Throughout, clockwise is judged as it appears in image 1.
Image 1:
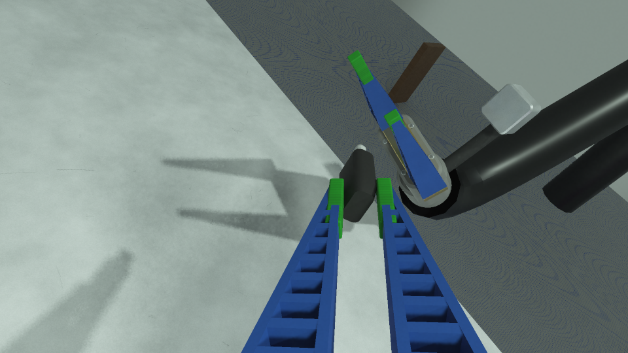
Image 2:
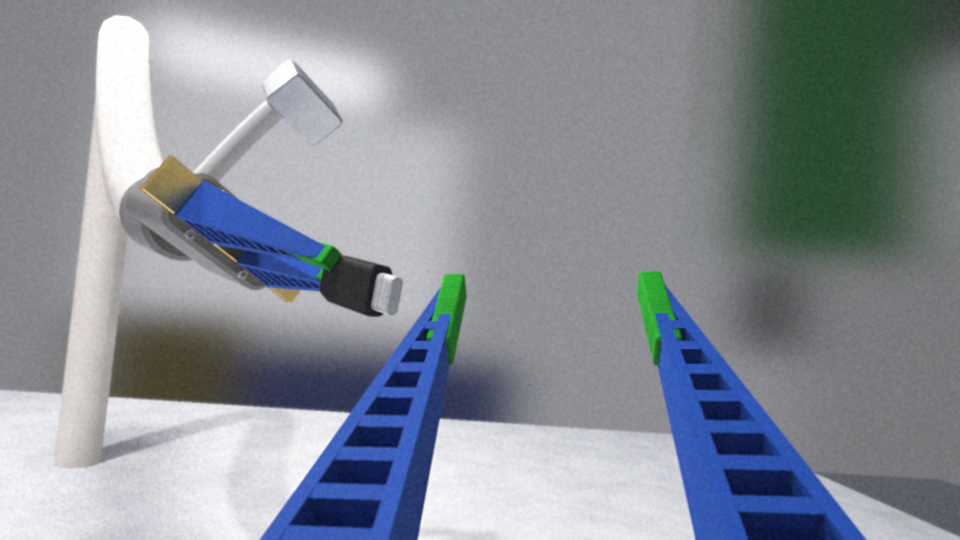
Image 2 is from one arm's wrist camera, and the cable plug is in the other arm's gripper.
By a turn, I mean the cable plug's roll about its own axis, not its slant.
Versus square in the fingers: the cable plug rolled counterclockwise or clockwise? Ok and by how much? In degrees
Clockwise, 30 degrees

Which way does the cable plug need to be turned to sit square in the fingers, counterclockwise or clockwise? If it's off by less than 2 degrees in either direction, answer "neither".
Counterclockwise

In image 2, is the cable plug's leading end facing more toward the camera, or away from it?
Toward
